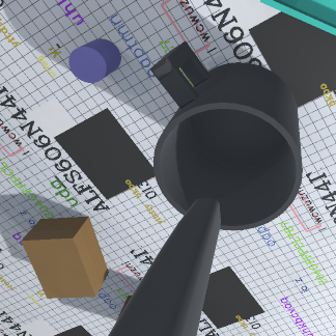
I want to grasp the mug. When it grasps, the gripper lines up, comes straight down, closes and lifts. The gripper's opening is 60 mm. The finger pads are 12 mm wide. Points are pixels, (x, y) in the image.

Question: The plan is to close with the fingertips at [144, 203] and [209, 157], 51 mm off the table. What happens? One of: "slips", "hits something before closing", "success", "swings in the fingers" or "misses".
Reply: success
